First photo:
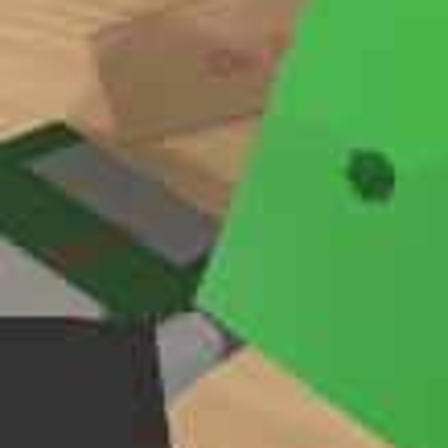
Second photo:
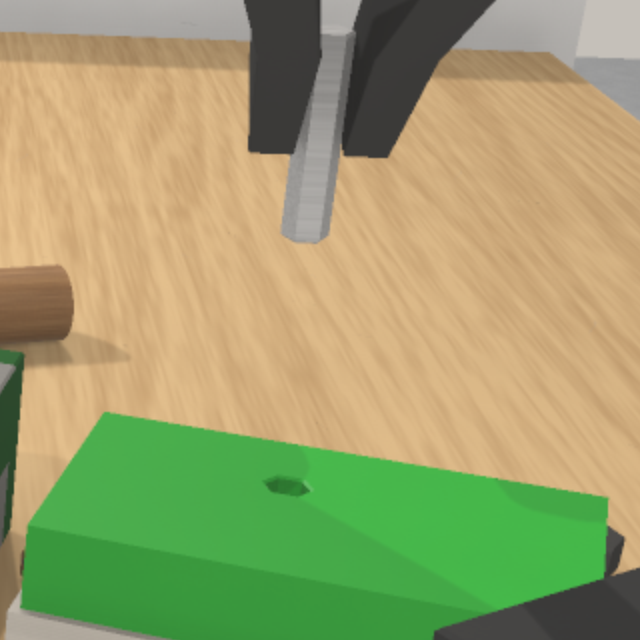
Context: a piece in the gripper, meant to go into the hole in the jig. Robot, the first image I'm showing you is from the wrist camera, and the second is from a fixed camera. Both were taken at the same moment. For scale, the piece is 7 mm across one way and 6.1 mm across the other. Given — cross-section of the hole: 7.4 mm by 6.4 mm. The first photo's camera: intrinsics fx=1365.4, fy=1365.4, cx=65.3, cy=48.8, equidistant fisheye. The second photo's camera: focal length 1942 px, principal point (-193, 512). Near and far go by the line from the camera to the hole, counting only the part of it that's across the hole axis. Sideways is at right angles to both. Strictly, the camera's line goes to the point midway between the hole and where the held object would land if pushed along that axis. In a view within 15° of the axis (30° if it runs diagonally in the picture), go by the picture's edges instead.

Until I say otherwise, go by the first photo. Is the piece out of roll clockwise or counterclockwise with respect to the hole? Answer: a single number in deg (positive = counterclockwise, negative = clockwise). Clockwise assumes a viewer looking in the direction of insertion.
15

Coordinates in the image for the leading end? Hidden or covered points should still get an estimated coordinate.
(198, 337)

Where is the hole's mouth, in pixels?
(370, 176)

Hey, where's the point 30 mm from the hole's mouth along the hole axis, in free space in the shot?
(238, 256)

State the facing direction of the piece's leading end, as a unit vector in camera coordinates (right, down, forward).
[0.62, -0.25, 0.74]

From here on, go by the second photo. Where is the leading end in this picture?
(304, 236)

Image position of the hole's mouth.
(288, 485)

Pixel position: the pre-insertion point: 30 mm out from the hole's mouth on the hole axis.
(314, 307)

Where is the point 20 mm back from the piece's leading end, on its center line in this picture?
(321, 104)

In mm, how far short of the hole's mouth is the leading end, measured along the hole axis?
42.1 mm

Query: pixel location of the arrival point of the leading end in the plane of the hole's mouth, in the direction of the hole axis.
(267, 493)

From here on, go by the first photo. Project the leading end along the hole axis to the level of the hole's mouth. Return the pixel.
(392, 210)
